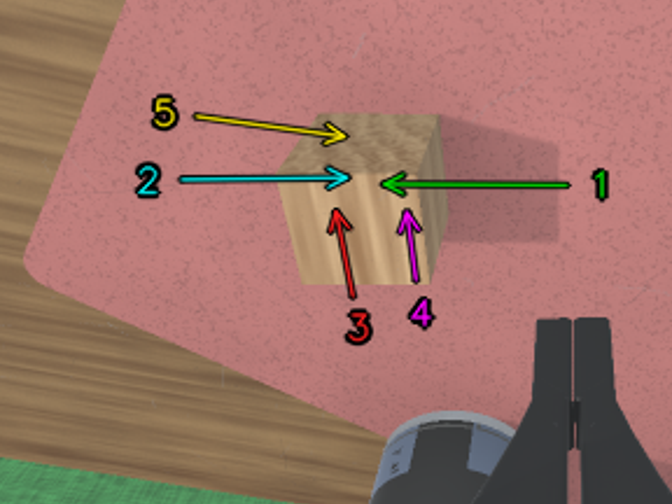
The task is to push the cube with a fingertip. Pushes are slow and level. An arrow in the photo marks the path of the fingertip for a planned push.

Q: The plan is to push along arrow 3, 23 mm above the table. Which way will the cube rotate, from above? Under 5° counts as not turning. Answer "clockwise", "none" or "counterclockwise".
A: clockwise
